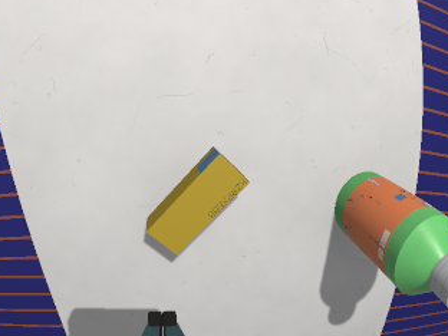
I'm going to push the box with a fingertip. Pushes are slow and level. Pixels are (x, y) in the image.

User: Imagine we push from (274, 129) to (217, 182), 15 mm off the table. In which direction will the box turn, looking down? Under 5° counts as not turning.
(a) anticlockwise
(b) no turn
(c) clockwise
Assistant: b
